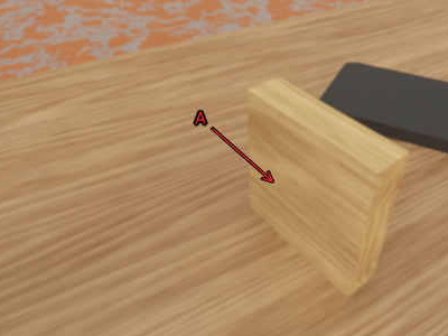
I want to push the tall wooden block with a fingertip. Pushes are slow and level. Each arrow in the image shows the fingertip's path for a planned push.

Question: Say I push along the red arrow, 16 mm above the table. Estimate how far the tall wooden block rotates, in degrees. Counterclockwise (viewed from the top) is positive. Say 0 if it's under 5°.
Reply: 0
